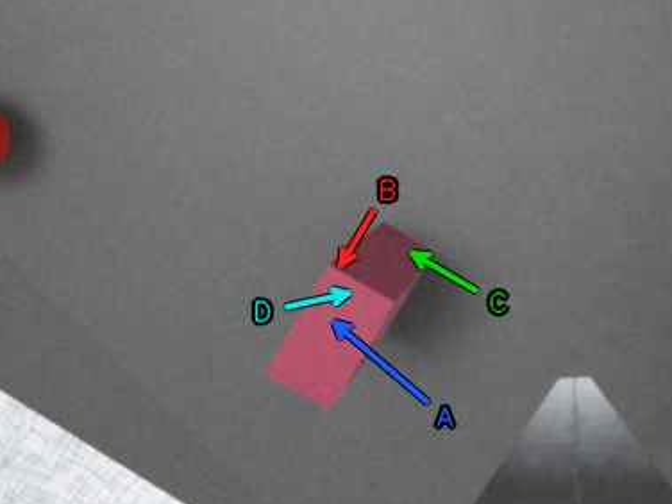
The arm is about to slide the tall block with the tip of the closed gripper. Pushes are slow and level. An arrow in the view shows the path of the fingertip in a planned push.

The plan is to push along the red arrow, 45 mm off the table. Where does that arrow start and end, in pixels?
From [373, 211] to [341, 264]

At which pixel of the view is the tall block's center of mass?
[359, 305]

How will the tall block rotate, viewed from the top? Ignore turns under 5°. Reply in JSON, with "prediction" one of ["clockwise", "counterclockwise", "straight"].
{"prediction": "counterclockwise"}
